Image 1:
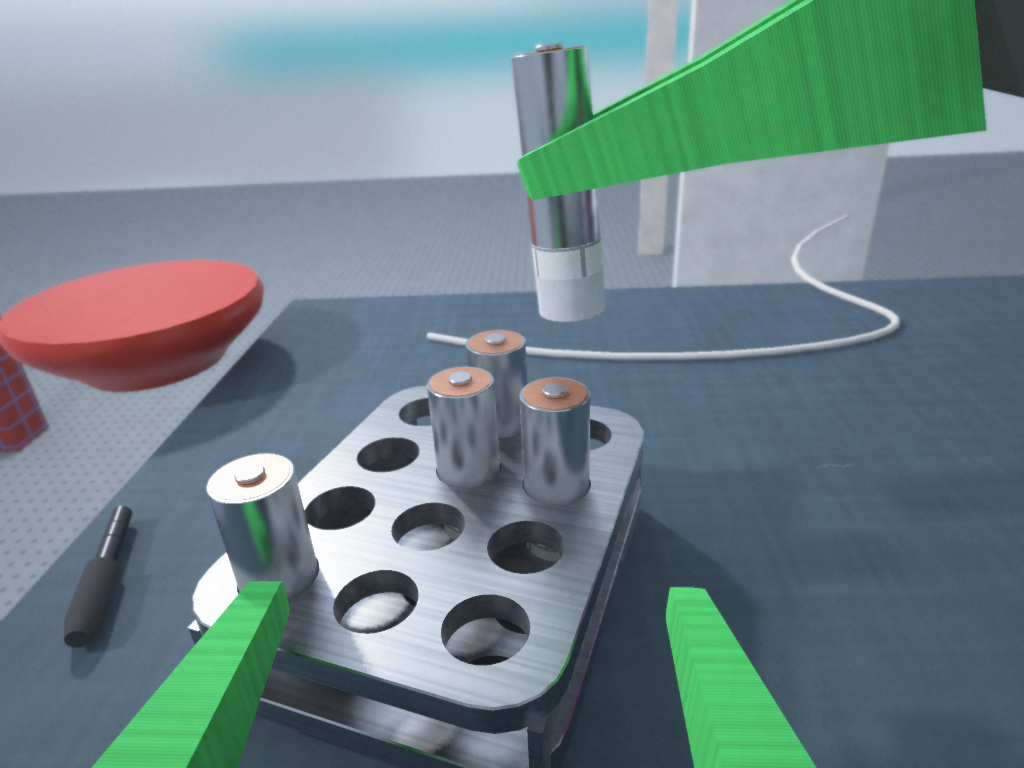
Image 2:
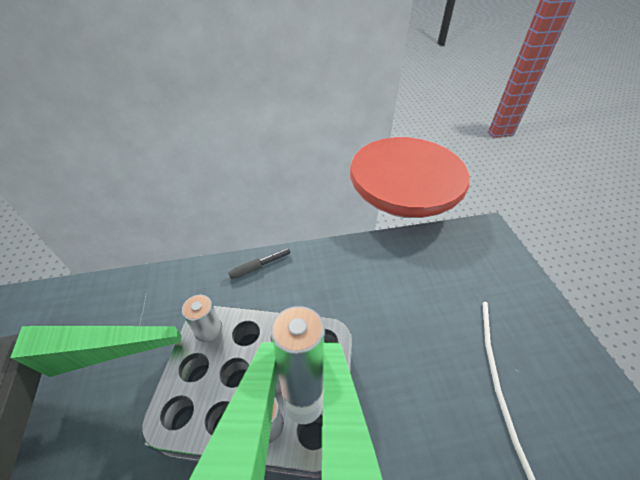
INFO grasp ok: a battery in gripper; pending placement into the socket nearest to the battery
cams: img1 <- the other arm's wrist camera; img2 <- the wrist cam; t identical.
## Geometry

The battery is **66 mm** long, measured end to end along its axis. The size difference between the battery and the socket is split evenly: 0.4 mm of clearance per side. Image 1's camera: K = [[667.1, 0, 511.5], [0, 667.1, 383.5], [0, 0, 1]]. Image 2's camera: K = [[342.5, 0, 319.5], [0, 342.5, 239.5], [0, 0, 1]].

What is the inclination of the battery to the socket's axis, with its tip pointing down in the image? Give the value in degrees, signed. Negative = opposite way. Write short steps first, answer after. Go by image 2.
Tip at [303, 403]
50 mm back along its center line: [299, 350]
If it were straight, that would be at [298, 360]
The difference has a component of 10.5 px up in the image
At about 2.64 px/mm, that's 10.5 / 2.64 = 4.0 mm
Its tail end leans asin(4.0 / 50) = 5° that way, so its tip points down in the image
Answer: 5
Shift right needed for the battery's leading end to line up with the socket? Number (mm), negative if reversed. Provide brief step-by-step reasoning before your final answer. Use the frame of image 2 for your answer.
Tip at [303, 403], socket at [313, 430]
Gap along the axis ≈ 42.6 mm
Pushed straight in, it lands at [307, 427]
Its miss has a component of 6.4 px left
Scale that way ≈ 1.78 px/mm
Offset = 6.4 / 1.78 = 3.6 mm
Answer: 3.6
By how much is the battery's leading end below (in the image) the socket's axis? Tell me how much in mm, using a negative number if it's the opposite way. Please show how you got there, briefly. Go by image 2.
Tip at [303, 403], socket at [313, 430]
Gap along the axis ≈ 42.6 mm
Pushed straight in, it lands at [307, 427]
Its miss has a component of 3.6 px up in the image
Scale that way ≈ 1.98 px/mm
Offset = 3.6 / 1.98 = 1.8 mm
Answer: -1.8
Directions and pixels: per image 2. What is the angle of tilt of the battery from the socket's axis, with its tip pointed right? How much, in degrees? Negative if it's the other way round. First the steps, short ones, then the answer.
Tip at [303, 403]
50 mm back along its center line: [299, 350]
If it were straight, that would be at [298, 360]
The difference has a component of 0.7 px right
At about 2.72 px/mm, that's 0.7 / 2.72 = 0.3 mm
Its tail end leans asin(0.3 / 50) = 0° that way
Answer: 0
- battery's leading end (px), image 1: [572, 310]
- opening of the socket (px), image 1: [580, 433]
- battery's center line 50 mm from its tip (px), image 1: [555, 118]
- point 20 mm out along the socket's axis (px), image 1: [580, 376]
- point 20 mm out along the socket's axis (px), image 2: [312, 420]
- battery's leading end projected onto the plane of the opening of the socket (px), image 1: [573, 439]
